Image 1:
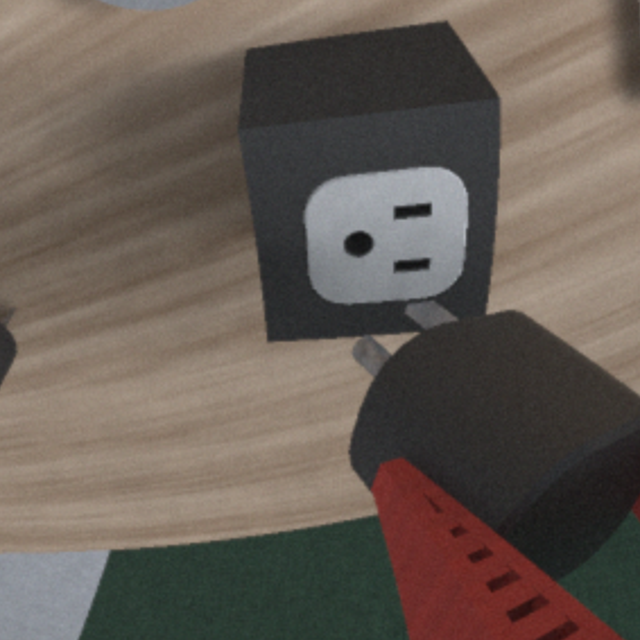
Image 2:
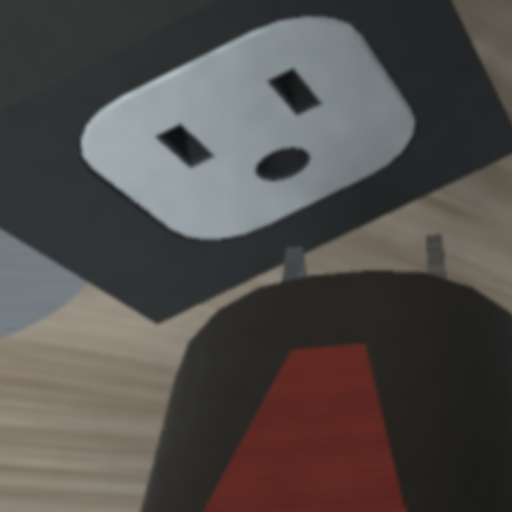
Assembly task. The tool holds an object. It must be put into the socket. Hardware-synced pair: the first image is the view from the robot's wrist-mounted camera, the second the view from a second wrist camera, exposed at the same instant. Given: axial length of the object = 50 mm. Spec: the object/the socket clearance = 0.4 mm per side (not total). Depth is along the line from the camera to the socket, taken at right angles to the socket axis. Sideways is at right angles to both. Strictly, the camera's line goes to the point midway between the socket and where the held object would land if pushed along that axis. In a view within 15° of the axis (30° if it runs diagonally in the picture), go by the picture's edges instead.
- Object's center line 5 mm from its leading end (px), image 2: (374, 349)
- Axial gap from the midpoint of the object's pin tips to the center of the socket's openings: 22 mm
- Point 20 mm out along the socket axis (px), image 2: (310, 313)
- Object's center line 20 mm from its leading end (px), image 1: (455, 403)
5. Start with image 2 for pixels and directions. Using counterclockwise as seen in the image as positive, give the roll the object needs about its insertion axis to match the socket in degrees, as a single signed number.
17
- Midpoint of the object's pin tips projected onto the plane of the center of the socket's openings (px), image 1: (379, 264)
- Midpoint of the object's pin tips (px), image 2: (374, 311)
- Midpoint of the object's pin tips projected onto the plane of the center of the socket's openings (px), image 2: (312, 126)
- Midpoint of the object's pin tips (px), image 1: (388, 342)
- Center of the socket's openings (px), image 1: (387, 241)
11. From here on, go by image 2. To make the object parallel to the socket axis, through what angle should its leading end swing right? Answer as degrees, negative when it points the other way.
-14
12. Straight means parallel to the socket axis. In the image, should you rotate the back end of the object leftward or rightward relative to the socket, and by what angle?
Rightward, 14°
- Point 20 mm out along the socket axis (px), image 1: (398, 310)
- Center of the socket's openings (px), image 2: (260, 141)
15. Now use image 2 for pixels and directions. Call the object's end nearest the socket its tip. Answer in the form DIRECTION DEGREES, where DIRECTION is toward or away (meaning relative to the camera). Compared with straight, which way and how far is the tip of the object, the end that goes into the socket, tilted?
away 28
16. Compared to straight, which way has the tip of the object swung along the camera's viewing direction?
Away from the camera
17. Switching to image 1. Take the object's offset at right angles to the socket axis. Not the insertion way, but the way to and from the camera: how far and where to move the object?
5 mm closer to the camera
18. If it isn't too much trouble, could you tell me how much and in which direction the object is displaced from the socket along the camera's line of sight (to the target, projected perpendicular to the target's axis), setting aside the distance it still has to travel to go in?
5 mm away from the camera
